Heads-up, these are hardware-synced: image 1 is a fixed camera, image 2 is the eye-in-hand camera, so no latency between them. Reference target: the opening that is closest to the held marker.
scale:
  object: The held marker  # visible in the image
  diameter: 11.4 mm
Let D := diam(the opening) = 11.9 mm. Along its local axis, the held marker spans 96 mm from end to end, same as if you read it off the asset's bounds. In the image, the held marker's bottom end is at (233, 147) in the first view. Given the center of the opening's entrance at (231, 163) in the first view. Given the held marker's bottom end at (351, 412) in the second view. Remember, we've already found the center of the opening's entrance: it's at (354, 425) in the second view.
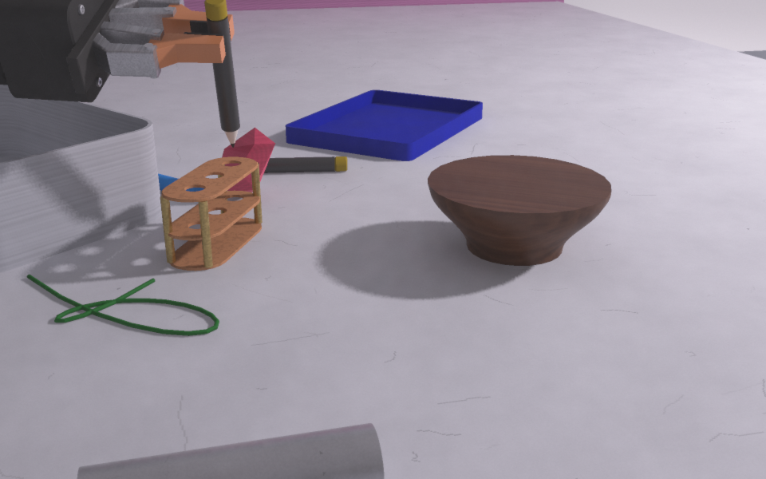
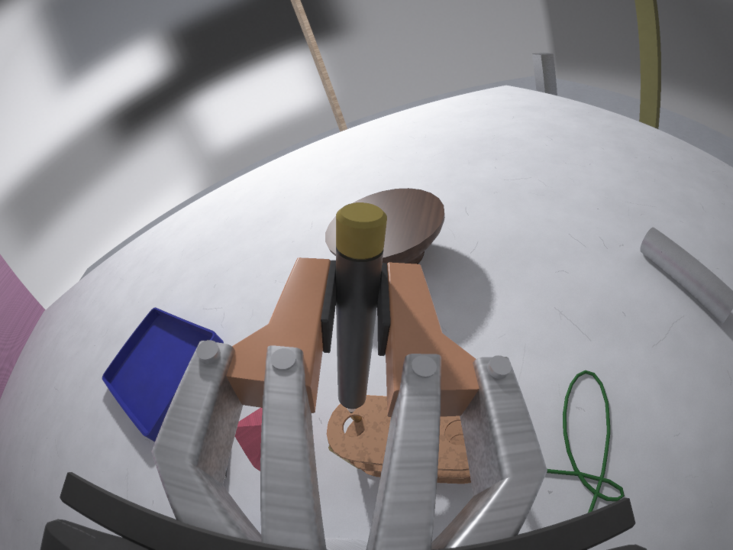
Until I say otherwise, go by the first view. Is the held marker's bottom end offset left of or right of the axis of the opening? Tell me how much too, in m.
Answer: Right, 0.0015 m

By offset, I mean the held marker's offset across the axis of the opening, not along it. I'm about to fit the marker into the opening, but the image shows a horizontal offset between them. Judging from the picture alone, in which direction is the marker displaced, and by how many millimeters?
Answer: Right, 1.5 mm.

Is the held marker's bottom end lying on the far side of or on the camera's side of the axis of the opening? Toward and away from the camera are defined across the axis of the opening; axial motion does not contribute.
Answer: Camera's side

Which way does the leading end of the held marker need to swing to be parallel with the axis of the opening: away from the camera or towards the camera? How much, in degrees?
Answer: Towards, 20°

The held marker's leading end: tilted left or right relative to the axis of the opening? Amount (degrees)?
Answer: Right, 2°

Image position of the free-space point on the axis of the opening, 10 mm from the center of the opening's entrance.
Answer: (230, 147)

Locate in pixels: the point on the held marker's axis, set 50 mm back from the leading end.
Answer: (224, 75)

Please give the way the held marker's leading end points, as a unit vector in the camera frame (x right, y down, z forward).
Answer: [-0.02, 0.73, 0.68]

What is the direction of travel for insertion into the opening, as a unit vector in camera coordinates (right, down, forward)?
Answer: [0.00, 0.92, 0.38]

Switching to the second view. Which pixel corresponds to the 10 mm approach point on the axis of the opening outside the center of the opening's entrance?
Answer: (346, 418)

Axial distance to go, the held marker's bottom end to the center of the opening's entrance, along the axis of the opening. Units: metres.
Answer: 0.0112 m

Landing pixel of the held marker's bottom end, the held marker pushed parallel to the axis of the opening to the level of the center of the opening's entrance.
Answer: (359, 420)

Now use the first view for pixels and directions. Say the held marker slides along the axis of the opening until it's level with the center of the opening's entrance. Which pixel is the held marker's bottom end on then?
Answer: (234, 164)
